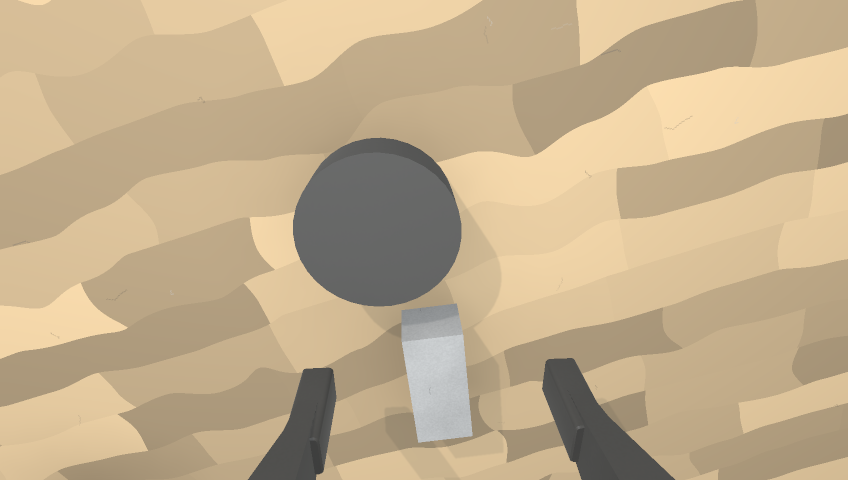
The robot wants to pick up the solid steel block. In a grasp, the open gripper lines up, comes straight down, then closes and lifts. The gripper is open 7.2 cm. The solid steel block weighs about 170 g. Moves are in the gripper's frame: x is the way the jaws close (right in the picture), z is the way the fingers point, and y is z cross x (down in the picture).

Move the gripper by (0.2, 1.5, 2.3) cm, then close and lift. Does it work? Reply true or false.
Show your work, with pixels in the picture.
Open fingertips: (351, 372) and (529, 365)
Their height above the table: 0.7 cm
Way in: clear.
The fingers overlap it by 1.3 cm from their tips.
Width at the pads: 2.2 cm
Once gripped, the pads press on it head-on.
Weight: about 170 g
Center of mass: (437, 373), 0.1 cm horizontally from the middle of where it's gripped
The pads can hold that.
Answer: true

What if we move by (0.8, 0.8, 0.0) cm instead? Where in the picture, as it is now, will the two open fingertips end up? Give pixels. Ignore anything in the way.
(359, 400) and (562, 392)
